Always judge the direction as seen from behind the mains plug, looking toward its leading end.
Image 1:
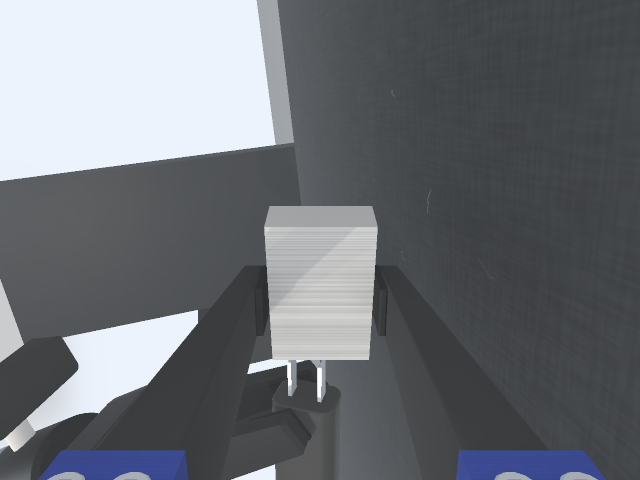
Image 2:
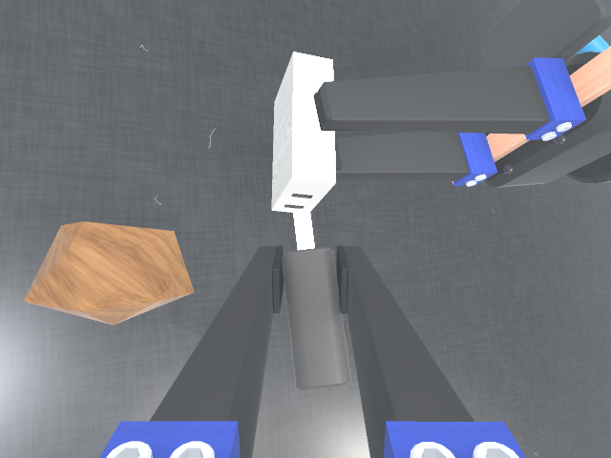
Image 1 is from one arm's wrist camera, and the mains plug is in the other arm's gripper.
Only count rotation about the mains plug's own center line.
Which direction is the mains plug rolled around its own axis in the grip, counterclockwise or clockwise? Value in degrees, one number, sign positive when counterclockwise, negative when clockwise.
0
